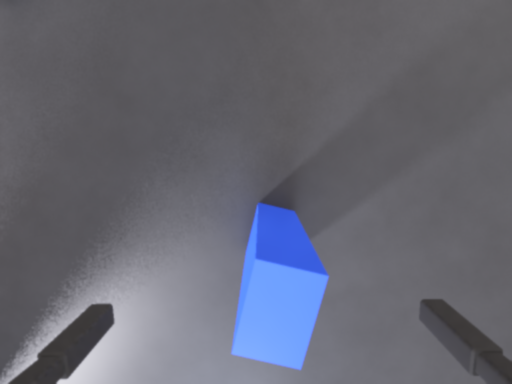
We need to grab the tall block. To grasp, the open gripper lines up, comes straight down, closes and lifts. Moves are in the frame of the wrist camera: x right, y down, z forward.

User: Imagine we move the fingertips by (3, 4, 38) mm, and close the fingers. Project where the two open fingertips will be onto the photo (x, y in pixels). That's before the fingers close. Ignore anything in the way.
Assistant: (162, 288) and (378, 284)

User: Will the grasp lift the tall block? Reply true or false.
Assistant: true
